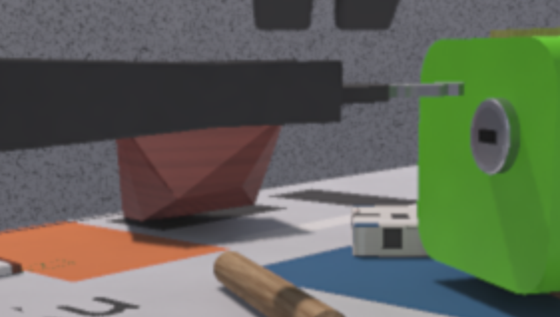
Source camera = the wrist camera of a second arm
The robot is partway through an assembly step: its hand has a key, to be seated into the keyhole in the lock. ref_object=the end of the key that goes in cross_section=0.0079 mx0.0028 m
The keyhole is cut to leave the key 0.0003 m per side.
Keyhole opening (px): (487, 136)
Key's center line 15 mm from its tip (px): (404, 90)
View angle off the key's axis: 64°
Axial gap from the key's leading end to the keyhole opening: 4 mm
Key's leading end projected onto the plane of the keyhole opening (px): (478, 88)
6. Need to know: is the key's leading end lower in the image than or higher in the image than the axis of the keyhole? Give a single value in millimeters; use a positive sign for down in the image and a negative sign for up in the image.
-11
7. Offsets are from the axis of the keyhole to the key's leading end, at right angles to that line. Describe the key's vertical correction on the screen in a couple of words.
Move it down
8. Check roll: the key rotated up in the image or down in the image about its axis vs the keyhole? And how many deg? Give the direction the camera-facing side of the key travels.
0°
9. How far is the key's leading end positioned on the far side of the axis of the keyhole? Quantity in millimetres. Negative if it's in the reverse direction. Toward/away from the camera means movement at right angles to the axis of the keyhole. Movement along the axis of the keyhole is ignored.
5
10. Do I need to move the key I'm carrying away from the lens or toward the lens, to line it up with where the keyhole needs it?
I need to move it toward the lens.
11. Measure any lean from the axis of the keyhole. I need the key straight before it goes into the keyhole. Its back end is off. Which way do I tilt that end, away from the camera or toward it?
Toward the camera.
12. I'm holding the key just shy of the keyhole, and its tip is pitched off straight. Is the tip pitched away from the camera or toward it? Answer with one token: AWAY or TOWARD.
TOWARD
